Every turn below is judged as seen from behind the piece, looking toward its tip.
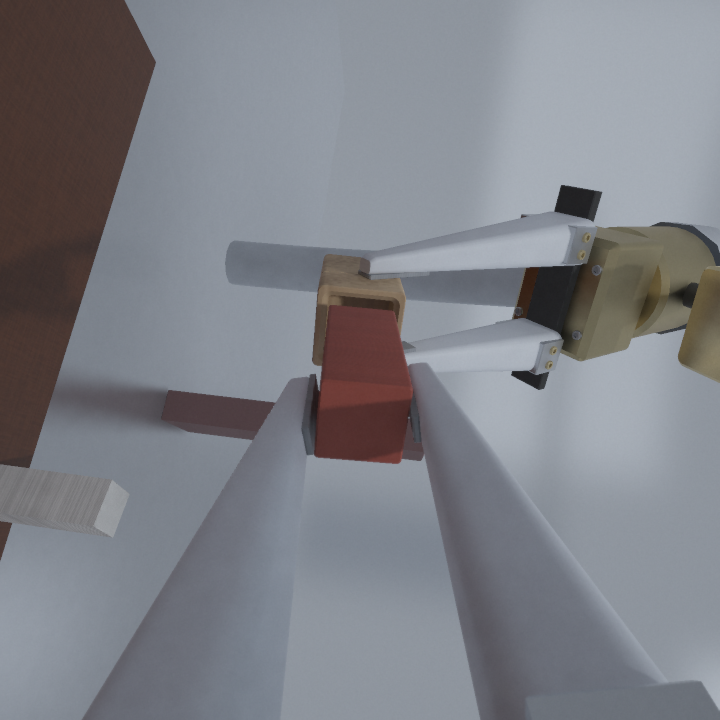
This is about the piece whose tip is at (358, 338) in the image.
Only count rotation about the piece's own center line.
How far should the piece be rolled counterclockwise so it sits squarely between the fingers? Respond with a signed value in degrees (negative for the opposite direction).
14
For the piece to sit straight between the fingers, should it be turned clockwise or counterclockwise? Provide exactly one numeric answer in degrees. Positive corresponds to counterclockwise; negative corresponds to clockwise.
14
